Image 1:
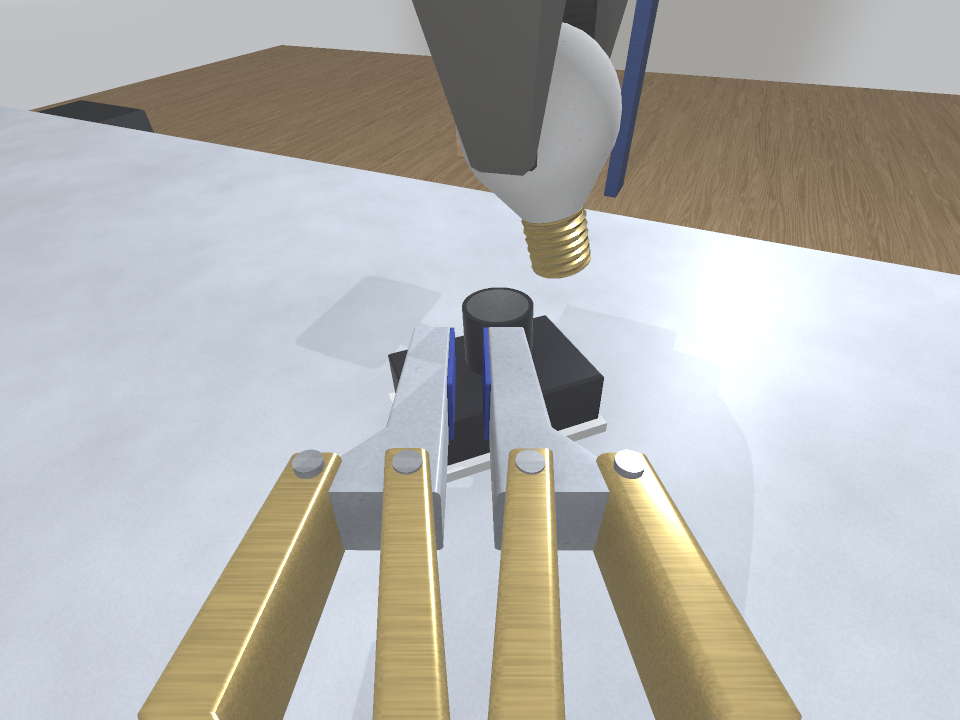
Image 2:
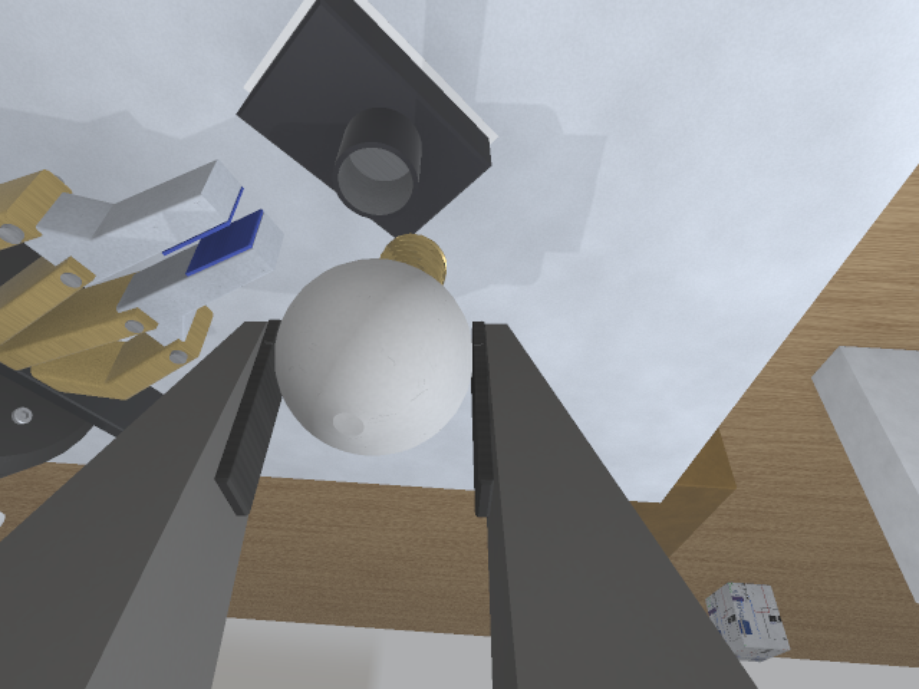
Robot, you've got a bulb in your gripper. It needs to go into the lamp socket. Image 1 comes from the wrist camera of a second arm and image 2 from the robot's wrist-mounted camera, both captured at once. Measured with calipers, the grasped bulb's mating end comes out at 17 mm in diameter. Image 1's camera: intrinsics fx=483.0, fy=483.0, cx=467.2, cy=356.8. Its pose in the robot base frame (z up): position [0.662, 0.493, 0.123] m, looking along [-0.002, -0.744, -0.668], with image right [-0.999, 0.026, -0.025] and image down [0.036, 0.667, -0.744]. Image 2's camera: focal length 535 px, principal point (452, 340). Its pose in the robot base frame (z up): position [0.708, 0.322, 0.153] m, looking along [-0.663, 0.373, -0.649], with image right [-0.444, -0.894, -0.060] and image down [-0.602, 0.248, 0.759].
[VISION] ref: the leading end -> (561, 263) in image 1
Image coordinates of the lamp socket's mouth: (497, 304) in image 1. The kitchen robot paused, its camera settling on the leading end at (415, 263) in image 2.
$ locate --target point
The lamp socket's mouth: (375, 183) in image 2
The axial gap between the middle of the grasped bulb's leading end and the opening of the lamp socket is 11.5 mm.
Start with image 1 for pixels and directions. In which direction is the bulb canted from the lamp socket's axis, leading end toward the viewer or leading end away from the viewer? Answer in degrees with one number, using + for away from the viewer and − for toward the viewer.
4
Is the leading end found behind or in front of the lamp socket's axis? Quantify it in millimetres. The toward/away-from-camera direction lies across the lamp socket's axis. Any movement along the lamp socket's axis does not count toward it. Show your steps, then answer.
Image 1: leading end at (561, 263), lamp socket at (497, 304)
Image 2: leading end at (415, 263), lamp socket at (375, 183)
Let g be the gap along the axis, d the offset away from image 1's camera, and s the offset to the right in image 1
s ≈ 17.9 mm
In image 1 it looks 11.2 mm out along the axis: 0.85 g + 0.52 d - 0.04 s = 11.2
In image 2 it looks 13.3 mm across the axis (right is positive): 0.83 d + 0.56 s = 13.3
Solving: g = 11.6 mm, d = 3.9 mm
Final answer: 3.9 mm behind
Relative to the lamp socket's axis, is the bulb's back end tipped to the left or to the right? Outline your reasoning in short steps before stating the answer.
Leading end at (561, 263)
30 mm back along its center line: (543, 156)
If it were straight, that would be at (569, 150)
The difference has a component of 26.0 px to the left
At about 4.18 px/mm, that's 26.0 / 4.18 = 6.2 mm
Its back end leans asin(6.2 / 30) = 12° that way, so its leading end points to the right
Final answer: left
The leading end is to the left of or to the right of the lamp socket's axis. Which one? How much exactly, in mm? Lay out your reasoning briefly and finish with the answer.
Leading end at (561, 263), lamp socket at (497, 304)
Gap along the axis ≈ 11.5 mm
Pushed straight in, it lands at (558, 298)
Its miss has a component of 61.1 px to the right
Scale that way ≈ 3.42 px/mm
Offset = 61.1 / 3.42 = 17.9 mm
Final answer: 17.9 mm right
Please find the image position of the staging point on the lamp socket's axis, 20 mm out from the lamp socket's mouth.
(496, 240)
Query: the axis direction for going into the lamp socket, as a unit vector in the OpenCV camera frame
[0.05, 0.79, 0.61]
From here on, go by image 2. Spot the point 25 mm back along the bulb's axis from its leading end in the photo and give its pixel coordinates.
(392, 317)
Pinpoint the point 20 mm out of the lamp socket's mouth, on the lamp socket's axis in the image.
(366, 230)
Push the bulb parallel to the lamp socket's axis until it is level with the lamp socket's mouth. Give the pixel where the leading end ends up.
(417, 236)
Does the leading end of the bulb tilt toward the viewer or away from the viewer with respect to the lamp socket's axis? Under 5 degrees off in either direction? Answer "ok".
away
